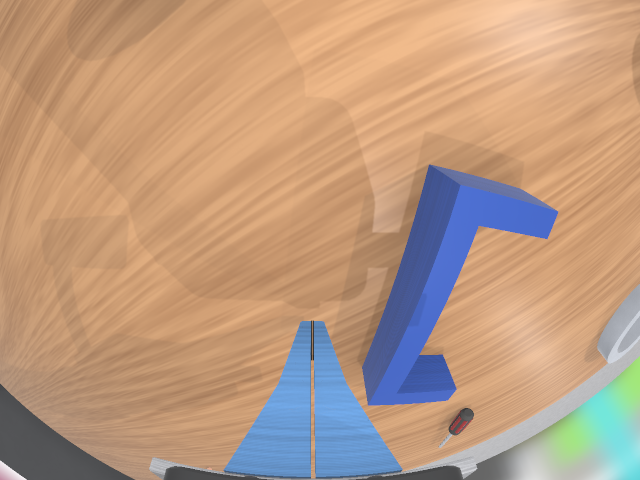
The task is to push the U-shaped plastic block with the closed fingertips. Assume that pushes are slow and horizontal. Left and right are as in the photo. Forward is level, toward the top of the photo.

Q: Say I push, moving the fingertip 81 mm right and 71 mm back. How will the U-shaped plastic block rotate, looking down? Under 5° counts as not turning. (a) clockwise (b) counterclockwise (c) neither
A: b

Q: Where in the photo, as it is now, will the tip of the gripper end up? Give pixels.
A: (425, 384)

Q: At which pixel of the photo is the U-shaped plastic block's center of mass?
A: (429, 309)

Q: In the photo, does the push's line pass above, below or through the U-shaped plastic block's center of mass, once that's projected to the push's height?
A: Below it
